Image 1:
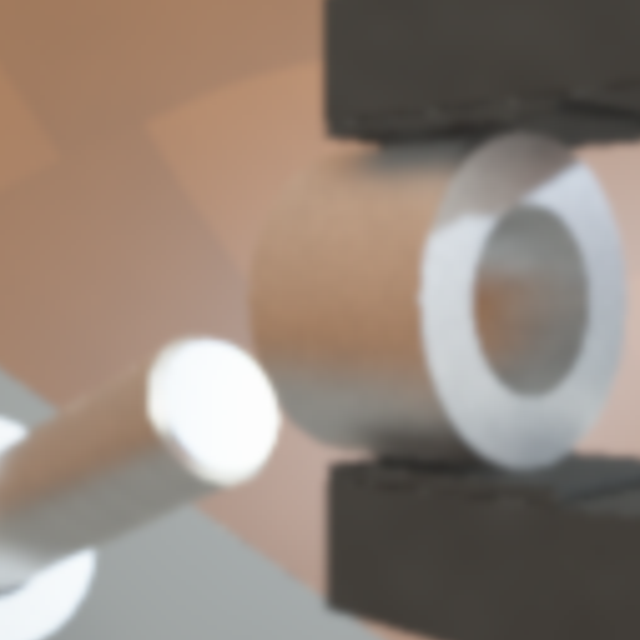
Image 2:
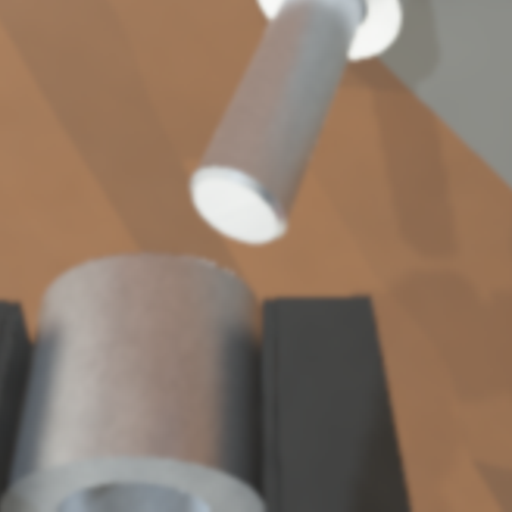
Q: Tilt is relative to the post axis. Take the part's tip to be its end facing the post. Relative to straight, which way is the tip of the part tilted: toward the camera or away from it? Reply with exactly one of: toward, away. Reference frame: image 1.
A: away

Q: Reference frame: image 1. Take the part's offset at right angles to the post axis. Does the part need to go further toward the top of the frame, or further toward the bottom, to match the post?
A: Further toward the bottom

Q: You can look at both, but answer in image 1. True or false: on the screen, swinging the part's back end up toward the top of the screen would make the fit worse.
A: False

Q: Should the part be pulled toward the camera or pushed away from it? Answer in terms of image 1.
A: pulled

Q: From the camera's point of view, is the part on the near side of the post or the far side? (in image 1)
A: The far side.
